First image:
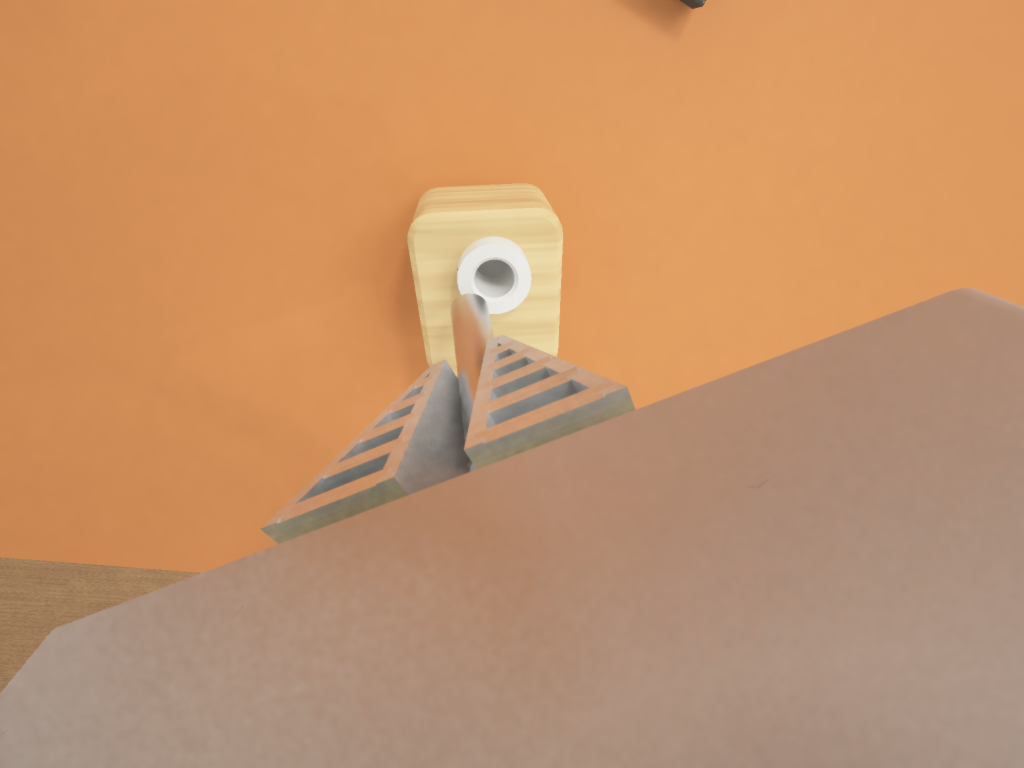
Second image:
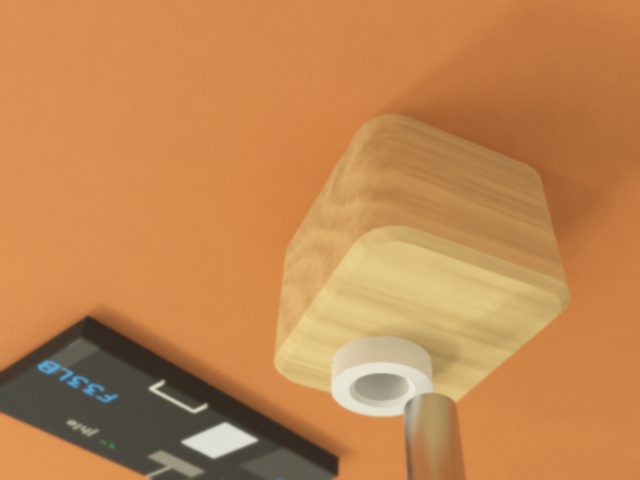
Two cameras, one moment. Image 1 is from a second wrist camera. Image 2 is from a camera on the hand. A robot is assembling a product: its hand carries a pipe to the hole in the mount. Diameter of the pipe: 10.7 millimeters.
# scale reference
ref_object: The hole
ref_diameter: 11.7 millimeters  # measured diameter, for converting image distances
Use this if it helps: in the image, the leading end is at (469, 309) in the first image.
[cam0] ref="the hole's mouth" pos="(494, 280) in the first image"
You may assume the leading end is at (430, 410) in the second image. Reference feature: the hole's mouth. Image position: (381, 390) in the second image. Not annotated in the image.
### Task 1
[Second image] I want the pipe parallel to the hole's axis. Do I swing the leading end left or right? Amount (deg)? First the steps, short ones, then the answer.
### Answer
Leading end at (430, 410)
10 mm back along its center line: (434, 452)
If it were straight, that would be at (433, 457)
The difference has a component of 0.5 px right
At about 5.35 px/mm, that's 0.5 / 5.35 = 0.1 mm
Its back end leans asin(0.1 / 10) = 1° that way, so its leading end points left
Answer: Right, 1°
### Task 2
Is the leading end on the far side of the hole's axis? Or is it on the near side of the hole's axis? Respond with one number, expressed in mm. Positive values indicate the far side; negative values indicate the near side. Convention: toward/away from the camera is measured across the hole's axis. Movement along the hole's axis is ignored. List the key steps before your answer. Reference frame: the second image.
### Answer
The second image: leading end at (430, 410), hole at (381, 390)
The first image: leading end at (469, 309), hole at (494, 280)
Let g be the gap along the axis, d the offset away from the second image's camera, and s the offset to the right in the second image
s ≈ 9.6 mm
In the second image it looks 3.8 mm out along the axis: 0.86 g + 0.51 d - 0.02 s = 3.8
In the first image it looks 7.0 mm out along the axis: 0.38 g - 0.83 d + 0.4 s = 7.0
Solving: g = 5.4 mm, d = -1.3 mm
Answer: -1.3
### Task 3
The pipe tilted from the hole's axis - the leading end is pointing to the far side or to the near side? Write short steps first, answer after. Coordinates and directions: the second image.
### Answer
If it were straight, the pipe would be seen about 61° from end-on
It's seen about 51° from end-on
Its back end leans 61 - 51 = 10° to the near side, so its leading end points to the far side
Answer: Far side
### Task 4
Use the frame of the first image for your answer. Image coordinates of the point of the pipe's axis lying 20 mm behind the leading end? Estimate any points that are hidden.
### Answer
(476, 355)
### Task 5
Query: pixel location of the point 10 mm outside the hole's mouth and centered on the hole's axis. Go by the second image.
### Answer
(382, 435)
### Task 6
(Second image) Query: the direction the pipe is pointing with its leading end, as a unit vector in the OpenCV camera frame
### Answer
[0.05, -0.61, 0.79]
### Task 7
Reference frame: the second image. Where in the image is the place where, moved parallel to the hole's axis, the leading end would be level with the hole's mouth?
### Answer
(428, 386)
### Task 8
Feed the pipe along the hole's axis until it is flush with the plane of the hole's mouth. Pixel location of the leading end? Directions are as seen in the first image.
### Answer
(469, 301)
